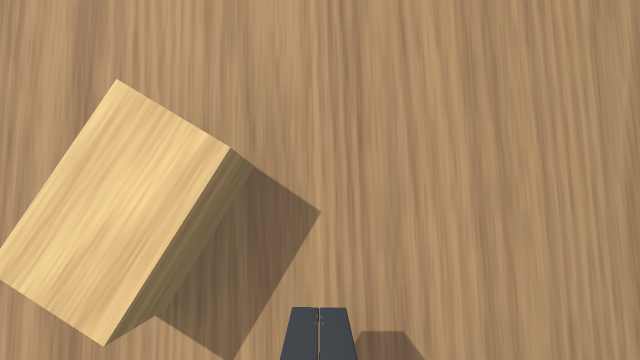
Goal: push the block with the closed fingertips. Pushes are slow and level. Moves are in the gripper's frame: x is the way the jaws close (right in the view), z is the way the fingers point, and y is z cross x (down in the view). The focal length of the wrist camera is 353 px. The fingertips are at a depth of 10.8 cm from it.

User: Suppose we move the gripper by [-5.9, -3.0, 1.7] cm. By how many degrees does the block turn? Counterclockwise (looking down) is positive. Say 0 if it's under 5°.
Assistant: 0
